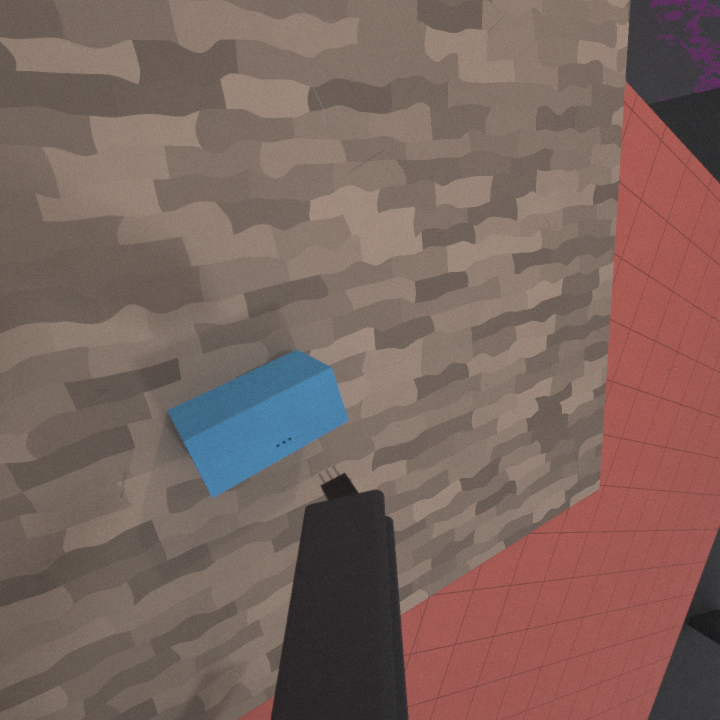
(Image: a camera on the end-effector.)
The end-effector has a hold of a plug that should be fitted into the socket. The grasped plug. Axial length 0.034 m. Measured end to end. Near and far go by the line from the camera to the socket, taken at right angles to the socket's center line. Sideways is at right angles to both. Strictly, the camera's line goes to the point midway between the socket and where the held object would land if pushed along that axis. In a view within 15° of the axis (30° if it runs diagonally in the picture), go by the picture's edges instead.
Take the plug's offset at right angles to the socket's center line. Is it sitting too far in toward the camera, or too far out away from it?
Too far out away from it
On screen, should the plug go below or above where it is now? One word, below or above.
below
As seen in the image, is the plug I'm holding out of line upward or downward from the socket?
upward
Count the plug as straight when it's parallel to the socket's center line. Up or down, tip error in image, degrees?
Up 10°
